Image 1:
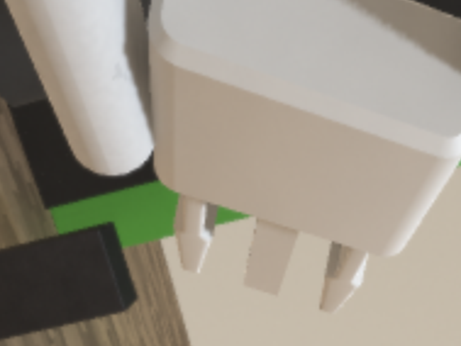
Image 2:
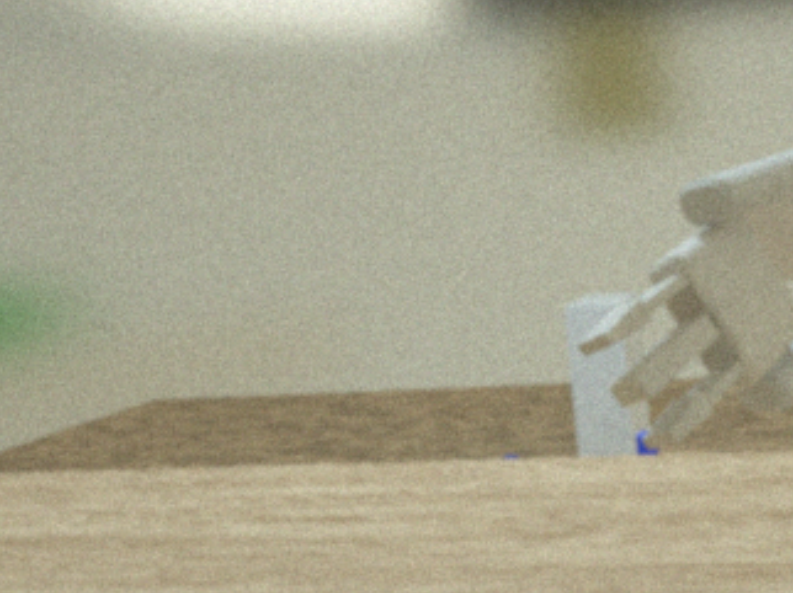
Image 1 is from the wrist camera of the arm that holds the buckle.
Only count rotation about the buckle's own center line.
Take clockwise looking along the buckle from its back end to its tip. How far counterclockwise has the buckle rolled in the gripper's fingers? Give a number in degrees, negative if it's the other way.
-12

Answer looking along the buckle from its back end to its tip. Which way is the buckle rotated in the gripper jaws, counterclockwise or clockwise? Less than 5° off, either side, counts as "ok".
clockwise

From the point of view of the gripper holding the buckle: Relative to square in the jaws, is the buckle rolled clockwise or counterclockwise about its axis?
clockwise

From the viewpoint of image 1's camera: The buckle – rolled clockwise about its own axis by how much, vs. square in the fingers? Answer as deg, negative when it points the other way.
+12
